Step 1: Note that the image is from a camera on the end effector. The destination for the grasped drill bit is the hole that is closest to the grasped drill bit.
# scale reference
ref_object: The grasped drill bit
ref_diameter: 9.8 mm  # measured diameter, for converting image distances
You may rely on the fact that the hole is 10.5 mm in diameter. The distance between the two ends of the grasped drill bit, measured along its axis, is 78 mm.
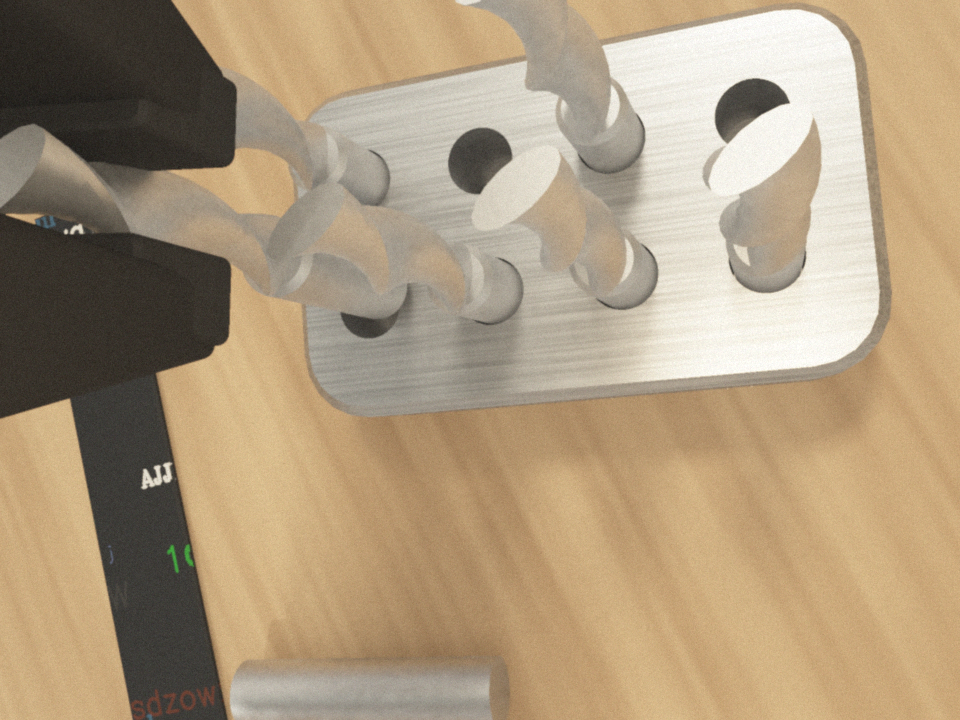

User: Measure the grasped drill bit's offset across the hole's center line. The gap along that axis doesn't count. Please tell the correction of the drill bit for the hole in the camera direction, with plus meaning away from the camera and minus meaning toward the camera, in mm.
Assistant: +2 mm
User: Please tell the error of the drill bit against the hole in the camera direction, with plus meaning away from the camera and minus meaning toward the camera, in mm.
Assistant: -2 mm
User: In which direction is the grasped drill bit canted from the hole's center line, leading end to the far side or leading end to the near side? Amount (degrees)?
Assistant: Far side, 2 deg
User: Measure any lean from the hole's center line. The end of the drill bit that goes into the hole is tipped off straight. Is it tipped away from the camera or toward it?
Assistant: away
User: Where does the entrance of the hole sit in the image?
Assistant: [369, 306]
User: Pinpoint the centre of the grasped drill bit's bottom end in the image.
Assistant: [379, 288]
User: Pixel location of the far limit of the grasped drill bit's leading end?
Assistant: [357, 283]
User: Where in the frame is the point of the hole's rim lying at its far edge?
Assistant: [340, 298]
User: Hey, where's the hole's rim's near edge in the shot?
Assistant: [398, 313]
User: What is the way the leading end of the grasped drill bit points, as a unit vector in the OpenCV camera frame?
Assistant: [0.26, 0.04, 0.96]
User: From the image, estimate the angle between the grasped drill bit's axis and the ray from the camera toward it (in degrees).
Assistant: 22 deg
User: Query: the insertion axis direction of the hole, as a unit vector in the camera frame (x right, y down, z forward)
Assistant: [0.30, 0.04, 0.95]
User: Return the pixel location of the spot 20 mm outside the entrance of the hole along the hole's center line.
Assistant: [309, 292]
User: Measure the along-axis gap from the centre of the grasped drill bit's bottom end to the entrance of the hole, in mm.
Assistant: 2 mm
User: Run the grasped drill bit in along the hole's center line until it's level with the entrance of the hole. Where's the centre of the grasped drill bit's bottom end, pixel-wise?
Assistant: [384, 289]
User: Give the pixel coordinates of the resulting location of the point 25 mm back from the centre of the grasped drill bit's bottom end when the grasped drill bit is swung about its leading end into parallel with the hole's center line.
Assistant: [302, 267]
